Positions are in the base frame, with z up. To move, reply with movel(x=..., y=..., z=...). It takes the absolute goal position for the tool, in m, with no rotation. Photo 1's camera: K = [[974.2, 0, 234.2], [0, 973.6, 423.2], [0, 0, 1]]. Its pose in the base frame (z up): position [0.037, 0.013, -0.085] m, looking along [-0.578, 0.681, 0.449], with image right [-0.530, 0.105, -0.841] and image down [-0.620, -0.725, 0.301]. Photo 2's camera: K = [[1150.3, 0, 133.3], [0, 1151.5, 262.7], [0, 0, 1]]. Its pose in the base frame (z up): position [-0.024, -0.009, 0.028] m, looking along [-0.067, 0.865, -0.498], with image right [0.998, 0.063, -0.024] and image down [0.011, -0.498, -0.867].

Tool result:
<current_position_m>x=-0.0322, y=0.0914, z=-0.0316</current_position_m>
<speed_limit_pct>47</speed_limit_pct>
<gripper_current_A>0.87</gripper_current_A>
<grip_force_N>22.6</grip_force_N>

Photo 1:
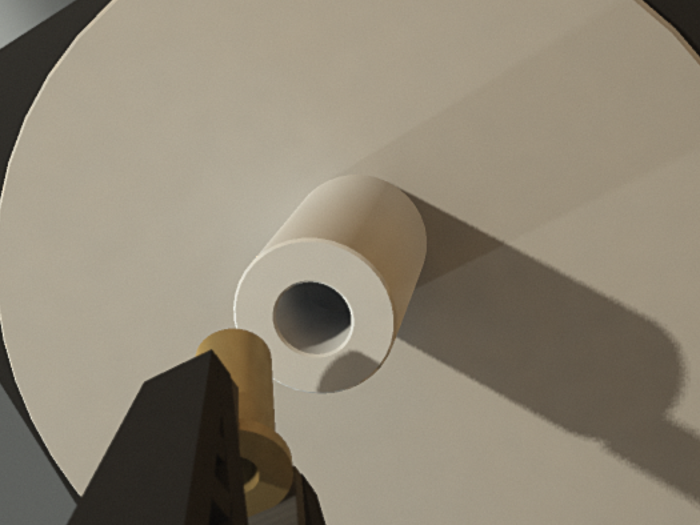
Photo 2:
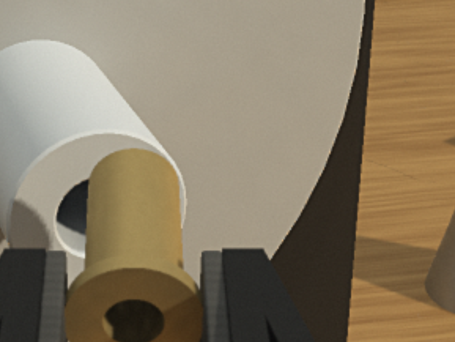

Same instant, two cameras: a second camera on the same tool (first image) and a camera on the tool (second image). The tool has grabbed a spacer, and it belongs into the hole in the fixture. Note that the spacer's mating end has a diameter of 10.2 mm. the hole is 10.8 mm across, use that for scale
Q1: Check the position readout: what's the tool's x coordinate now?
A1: -0.0322 m
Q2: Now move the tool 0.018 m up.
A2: movel(x=-0.0322, y=0.0914, z=-0.0136)
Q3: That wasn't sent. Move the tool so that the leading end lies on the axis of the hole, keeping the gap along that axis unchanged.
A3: movel(x=-0.0337, y=0.0908, z=-0.0403)
